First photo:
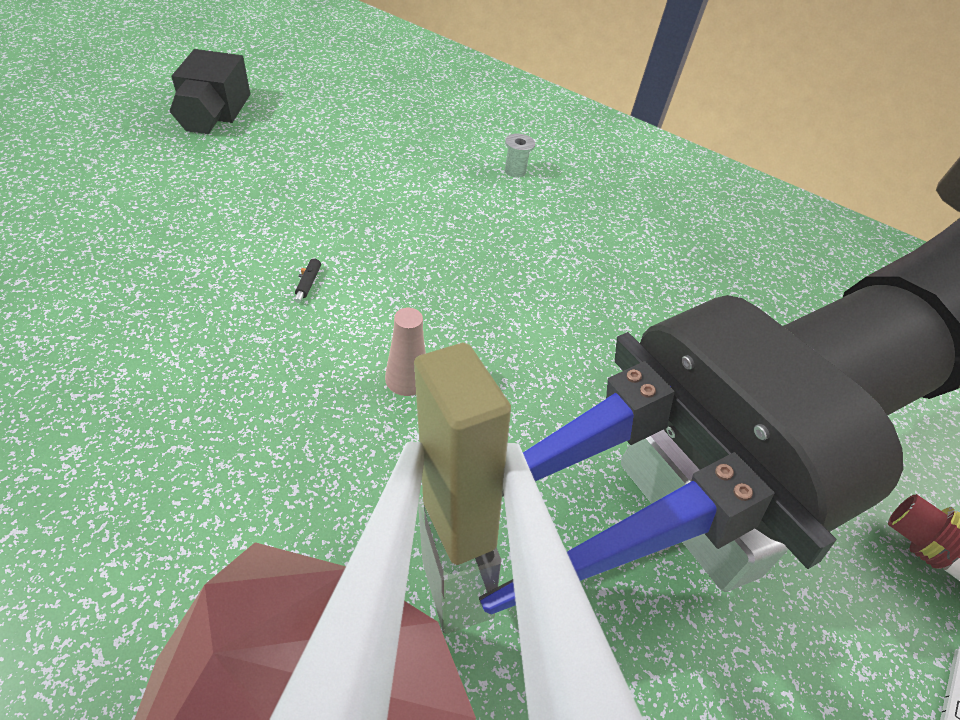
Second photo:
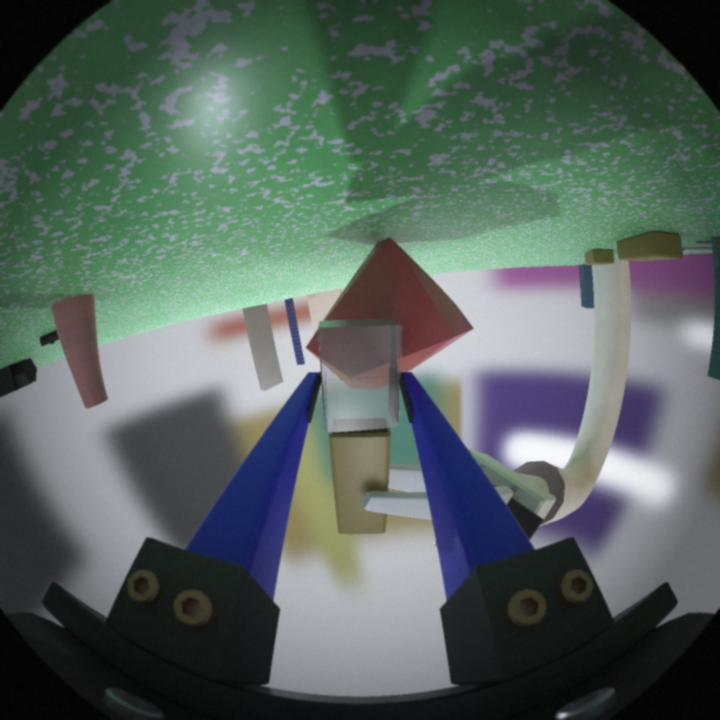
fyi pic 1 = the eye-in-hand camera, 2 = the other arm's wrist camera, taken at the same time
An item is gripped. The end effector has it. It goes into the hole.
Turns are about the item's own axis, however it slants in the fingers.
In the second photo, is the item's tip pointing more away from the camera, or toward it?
toward

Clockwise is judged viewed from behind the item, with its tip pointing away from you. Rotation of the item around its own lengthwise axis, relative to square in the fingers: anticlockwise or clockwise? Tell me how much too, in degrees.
anticlockwise, 25°

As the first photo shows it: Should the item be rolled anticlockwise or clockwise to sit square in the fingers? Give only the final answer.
clockwise

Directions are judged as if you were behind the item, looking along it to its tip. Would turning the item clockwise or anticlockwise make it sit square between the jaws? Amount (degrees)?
clockwise, 25°

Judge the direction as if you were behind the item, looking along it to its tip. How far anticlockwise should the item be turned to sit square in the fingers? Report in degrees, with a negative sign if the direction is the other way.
-25
